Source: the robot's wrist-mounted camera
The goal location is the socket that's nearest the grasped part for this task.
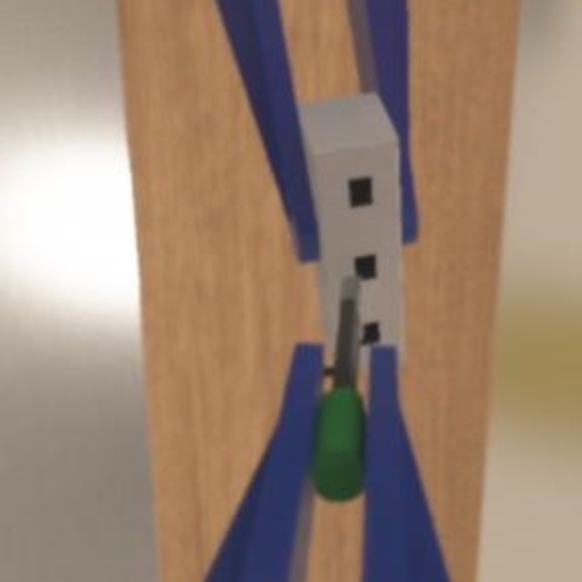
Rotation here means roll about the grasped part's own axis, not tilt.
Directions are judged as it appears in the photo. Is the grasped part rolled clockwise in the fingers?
No
